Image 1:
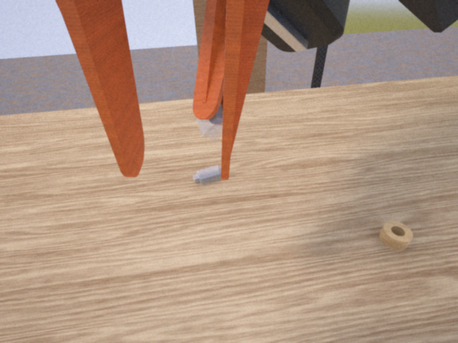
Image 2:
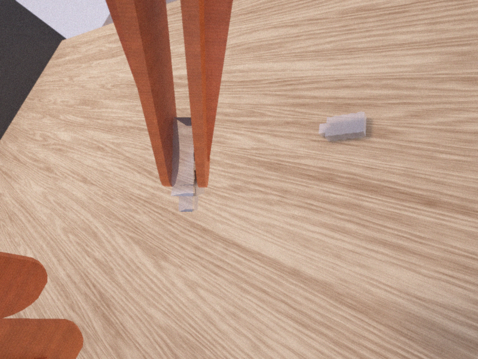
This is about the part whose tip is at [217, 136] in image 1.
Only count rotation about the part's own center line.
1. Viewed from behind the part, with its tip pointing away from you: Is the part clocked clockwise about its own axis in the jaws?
Yes
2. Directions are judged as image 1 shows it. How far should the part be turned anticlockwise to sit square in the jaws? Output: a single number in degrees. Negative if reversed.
-7.4
